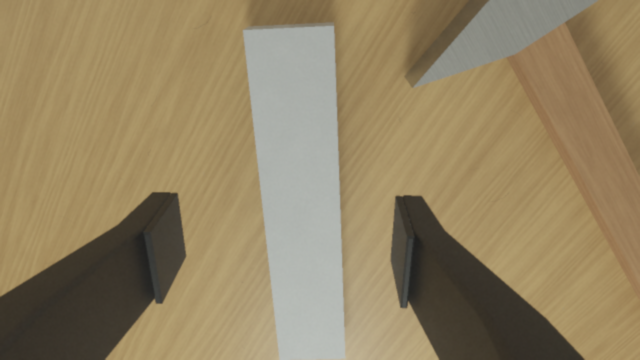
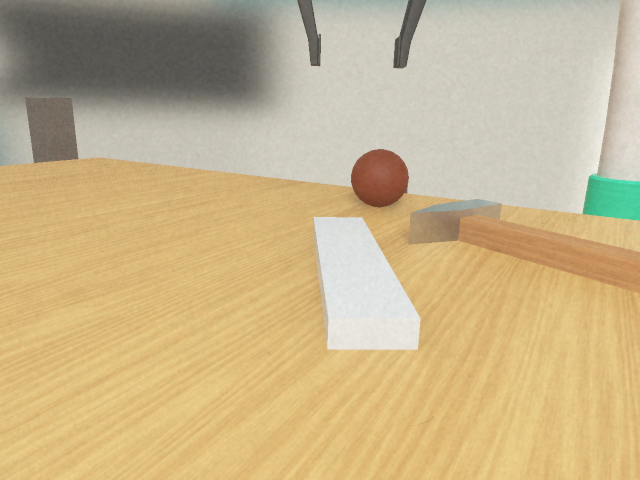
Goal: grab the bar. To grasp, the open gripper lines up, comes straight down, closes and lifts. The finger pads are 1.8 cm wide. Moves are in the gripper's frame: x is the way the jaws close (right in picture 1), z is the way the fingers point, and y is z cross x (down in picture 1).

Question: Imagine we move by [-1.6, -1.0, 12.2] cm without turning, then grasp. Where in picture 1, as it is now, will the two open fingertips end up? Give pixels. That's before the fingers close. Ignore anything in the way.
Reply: [220, 78] and [328, 79]

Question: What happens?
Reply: A finger hits the bar on the way in.
